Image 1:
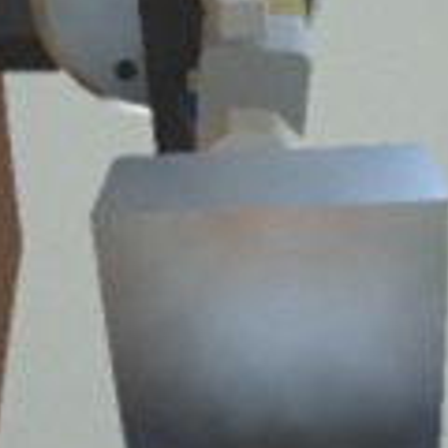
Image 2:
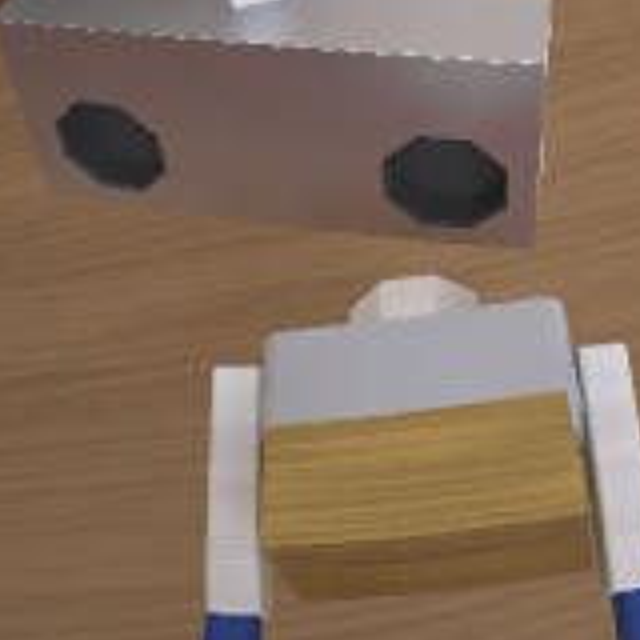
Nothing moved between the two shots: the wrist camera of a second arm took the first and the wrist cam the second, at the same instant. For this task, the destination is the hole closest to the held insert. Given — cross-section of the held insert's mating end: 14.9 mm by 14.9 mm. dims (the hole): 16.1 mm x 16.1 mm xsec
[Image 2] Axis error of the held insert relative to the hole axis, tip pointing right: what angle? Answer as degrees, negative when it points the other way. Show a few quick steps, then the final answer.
Tip at x=417, y=314
30 mm back along its center line: x=432, y=540
If it were straight, that would be at x=371, y=537
The difference has a component of 60.3 px right
At about 9.98 px/mm, that's 60.3 / 9.98 = 6.0 mm
Its tail end leans asin(6.0 / 30) = 12° that way, so its tip points left
Answer: -12

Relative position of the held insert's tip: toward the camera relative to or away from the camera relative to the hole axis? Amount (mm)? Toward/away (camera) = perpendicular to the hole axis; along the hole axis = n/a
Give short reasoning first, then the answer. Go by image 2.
Image 2: tip at x=417, y=314, hole at x=444, y=184
Image 1: tip at x=248, y=176, hole at x=231, y=255
Let g be the gap along the axis, d the offset away from image 2's camera, and s the offset to the right in image 2
s ≈ -0.2 mm
In image 2 it looks 16.0 mm out along the axis: 0.71 g + 0.7 d = 16.0
In image 1 it looks 1.6 mm across the axis (right is positive): -0.96 d - 0.27 s = 1.6
Solving: g = 24.1 mm, d = -1.6 mm
Answer: toward, 1.6 mm
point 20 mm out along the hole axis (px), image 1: x=235, y=188
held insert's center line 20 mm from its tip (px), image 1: x=248, y=106
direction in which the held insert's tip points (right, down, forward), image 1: [0.05, 0.46, -0.89]
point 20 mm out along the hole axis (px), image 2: x=422, y=296
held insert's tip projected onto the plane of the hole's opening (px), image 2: x=444, y=176
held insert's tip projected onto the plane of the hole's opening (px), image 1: x=245, y=254
